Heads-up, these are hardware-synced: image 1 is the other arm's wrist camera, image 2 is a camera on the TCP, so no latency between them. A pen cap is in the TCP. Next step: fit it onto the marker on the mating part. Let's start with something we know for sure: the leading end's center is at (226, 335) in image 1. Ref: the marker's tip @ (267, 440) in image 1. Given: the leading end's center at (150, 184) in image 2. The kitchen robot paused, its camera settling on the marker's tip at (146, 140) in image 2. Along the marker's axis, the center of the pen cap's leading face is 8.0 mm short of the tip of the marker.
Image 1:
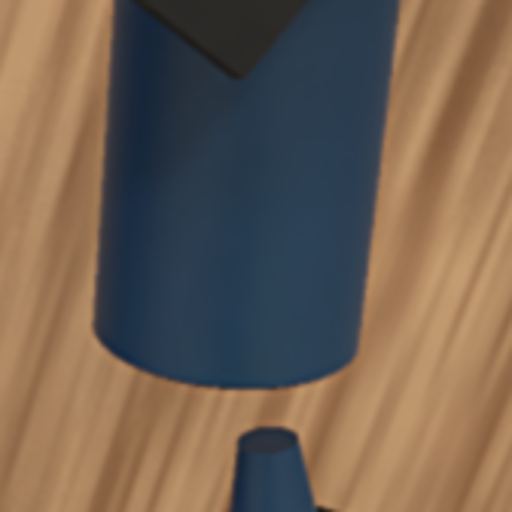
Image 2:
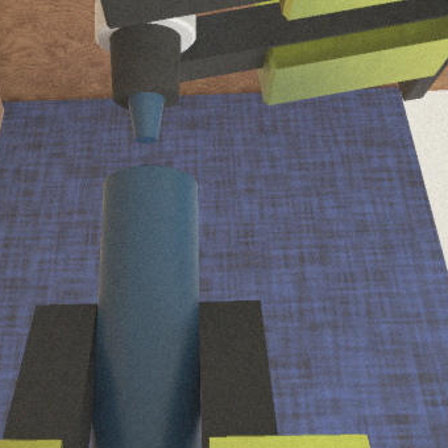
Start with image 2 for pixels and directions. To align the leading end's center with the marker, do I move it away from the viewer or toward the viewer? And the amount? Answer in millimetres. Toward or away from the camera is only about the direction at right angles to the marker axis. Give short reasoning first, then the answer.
Image 2: leading end at (150, 184), marker at (146, 140)
Image 1: leading end at (226, 335), marker at (267, 440)
Let g be the gap along the axis, d the offset away from image 2's camera, and s the offset to the right in image 2
s ≈ 0.8 mm
In image 2 it looks 8.3 mm out along the axis: 0.95 g + 0.32 d = 8.3
In image 1 it looks -2.2 mm across the axis (right is positive): -0.99 d - 0.15 s = -2.2
Solving: g = 8.0 mm, d = 2.1 mm
So: toward, 2.1 mm
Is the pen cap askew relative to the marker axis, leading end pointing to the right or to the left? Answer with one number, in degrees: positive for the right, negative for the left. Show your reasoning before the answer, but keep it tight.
Leading end at (150, 184)
30 mm back along its center line: (147, 347)
If it were straight, that would be at (152, 350)
The difference has a component of 4.6 px to the left
At about 5.84 px/mm, that's 4.6 / 5.84 = 0.8 mm
Its tail end leans asin(0.8 / 30) = 2° that way, so its leading end points to the right
So: 2
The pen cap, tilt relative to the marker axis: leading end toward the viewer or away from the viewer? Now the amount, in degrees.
away, 9°
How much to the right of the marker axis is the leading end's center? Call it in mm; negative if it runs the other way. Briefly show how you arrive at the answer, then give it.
Leading end at (150, 184), marker at (146, 140)
Gap along the axis ≈ 8.0 mm
Pushed straight on, it lands at (150, 143)
Its miss has a component of 4.0 px to the right
Scale that way ≈ 5.31 px/mm
Offset = 4.0 / 5.31 = 0.8 mm
So: 0.8
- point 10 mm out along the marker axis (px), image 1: (258, 303)
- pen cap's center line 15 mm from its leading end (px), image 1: (246, 115)
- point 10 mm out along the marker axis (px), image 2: (146, 191)
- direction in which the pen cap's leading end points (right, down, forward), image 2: [0.00, -0.90, 0.45]
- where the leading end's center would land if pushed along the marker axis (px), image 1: (234, 445)
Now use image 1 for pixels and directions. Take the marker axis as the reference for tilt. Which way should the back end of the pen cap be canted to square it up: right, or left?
It should be canted left.
